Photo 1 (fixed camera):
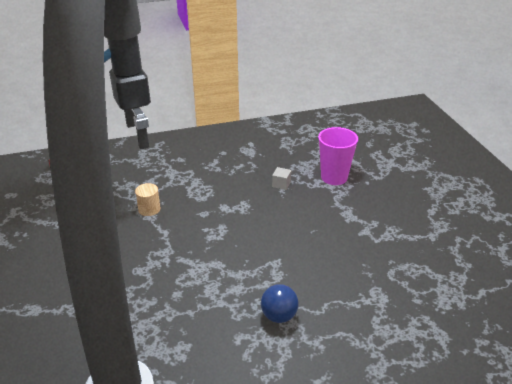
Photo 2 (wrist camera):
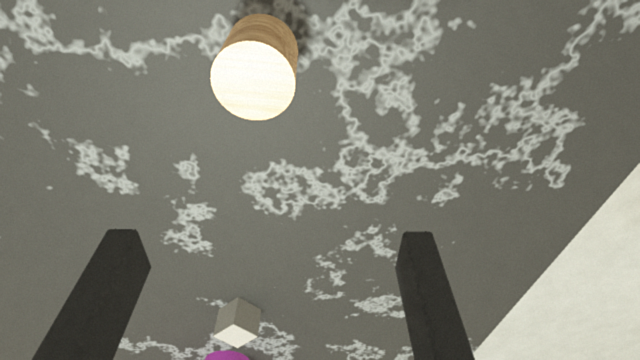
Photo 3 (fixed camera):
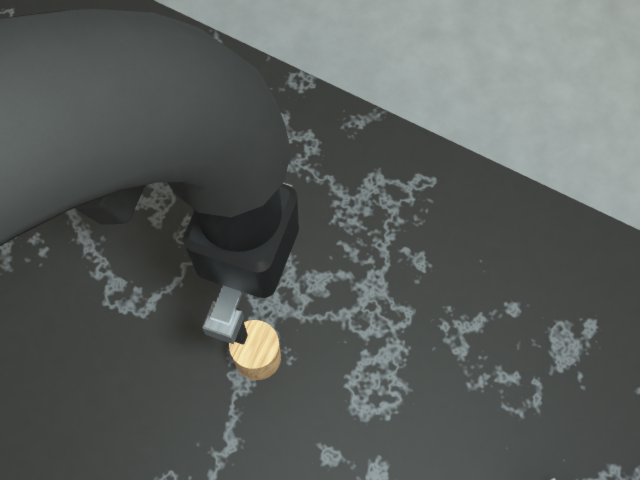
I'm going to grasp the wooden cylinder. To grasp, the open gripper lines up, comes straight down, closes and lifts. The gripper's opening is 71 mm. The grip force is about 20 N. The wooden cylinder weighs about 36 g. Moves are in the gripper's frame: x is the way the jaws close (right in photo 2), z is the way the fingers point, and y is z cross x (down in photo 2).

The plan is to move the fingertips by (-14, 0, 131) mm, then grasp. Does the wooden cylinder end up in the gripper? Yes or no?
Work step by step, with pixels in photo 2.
Open fingertips: (202, 66) and (331, 68)
Their height above the table: 19 mm
Way in: clear.
The fingers overlap it by 26 mm from their tips.
Width at the pads: 40 mm
Once gripped, the pads press on it head-on.
Weight: about 36 g
Center of mass: (258, 65), 2 mm horizontally from the middle of where it's gripped
The pads can hold that.
Answer: Yes

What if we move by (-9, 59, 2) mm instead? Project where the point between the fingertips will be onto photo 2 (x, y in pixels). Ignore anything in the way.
(257, 348)

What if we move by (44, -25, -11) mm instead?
(458, 211)

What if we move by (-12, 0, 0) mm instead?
(231, 246)

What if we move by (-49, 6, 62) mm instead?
(169, 142)

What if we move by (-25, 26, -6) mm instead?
(195, 316)

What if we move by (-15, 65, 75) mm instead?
(261, 223)

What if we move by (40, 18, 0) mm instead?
(404, 285)

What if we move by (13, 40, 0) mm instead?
(315, 324)
